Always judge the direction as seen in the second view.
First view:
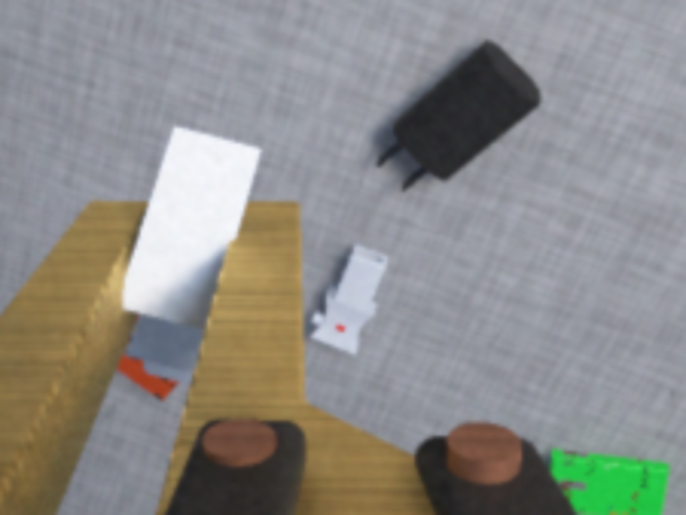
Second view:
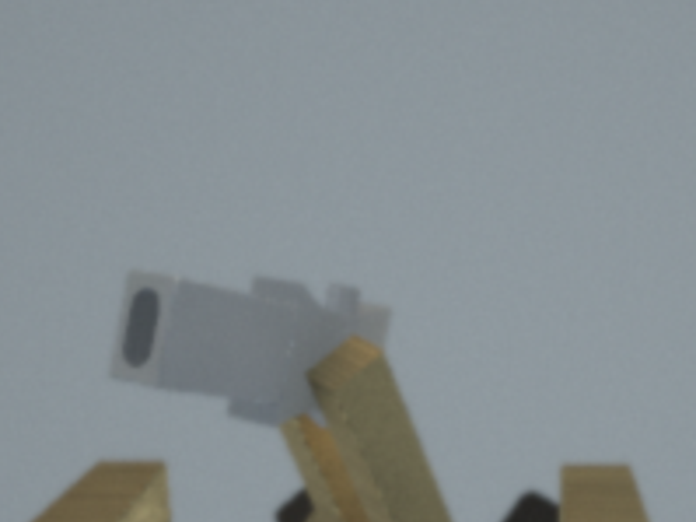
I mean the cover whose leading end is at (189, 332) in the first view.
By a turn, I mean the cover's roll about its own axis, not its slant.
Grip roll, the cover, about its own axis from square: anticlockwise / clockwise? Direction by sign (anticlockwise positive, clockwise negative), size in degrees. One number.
+13
